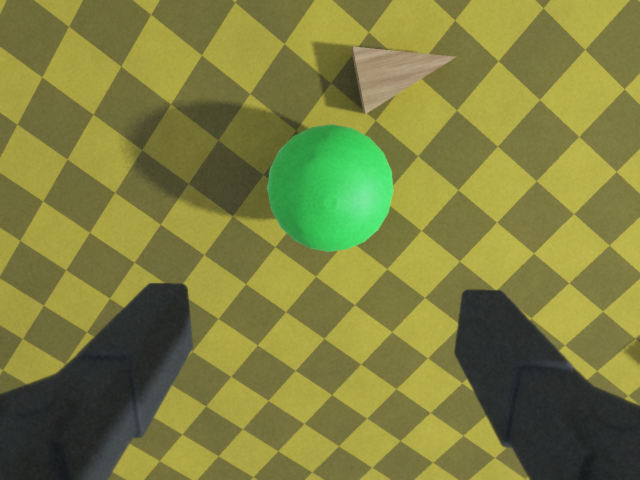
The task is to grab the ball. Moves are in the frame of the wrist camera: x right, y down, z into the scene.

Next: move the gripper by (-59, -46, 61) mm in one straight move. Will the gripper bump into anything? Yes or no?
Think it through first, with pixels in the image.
Path of the gripper's tip: (323, 320) to (172, 171)
Height above the table: 137 mm to 66 mm
Nothing is in the way.
Answer: No

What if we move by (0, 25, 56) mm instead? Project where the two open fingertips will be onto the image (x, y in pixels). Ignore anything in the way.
(237, 356) and (407, 360)

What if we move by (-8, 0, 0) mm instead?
(158, 317) and (424, 323)

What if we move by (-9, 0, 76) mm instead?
(226, 284) and (377, 287)
